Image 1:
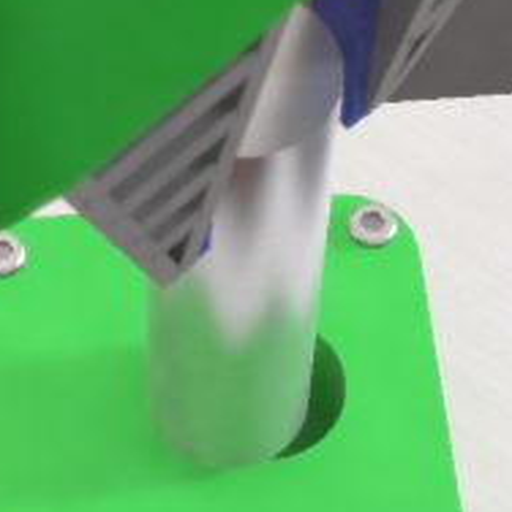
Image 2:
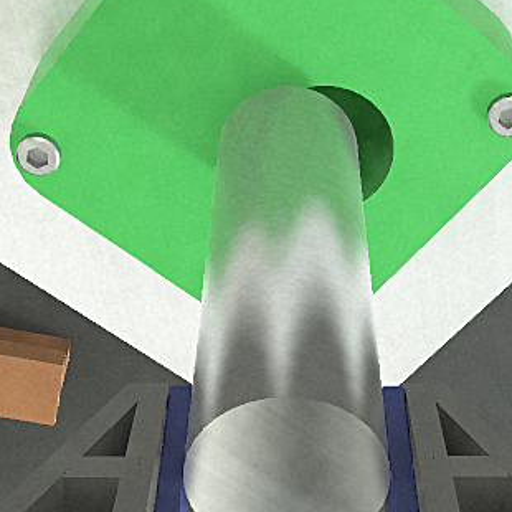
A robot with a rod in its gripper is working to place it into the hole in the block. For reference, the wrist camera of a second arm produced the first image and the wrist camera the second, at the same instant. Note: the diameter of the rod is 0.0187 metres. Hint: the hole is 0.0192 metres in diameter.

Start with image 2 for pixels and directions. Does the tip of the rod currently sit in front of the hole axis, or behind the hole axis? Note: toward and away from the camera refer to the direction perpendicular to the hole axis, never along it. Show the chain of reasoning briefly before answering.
Image 2: tip at (287, 151), hole at (324, 151)
Image 1: tip at (227, 395), hole at (264, 386)
Let g be the gap along the axis, d the offset away from image 2's camera, and s the offset to the right in image 2
s ≈ -4.9 mm
In image 2 it looks -0.3 mm out along the axis: 0.44 g + 0.9 d + 0.03 s = -0.3
In image 1 it looks -1.5 mm out along the axis: 0.45 g - 0.56 d + 0.7 s = -1.5
Solving: g = 2.5 mm, d = -1.4 mm
So: In front
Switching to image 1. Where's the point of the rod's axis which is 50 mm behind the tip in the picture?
(237, 166)
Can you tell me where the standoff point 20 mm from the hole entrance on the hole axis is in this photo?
(270, 304)
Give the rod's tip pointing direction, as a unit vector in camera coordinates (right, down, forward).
[-0.03, 0.46, 0.89]
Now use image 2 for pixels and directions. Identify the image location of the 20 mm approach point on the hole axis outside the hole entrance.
(328, 223)
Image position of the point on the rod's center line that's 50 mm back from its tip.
(287, 371)
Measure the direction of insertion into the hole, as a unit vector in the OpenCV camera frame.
[-0.03, -0.58, 0.82]
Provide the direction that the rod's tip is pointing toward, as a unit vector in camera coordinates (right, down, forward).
[-0.03, -0.58, 0.82]
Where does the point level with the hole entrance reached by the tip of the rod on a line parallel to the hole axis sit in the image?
(287, 142)
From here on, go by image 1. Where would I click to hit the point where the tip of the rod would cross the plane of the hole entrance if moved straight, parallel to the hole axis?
(227, 405)
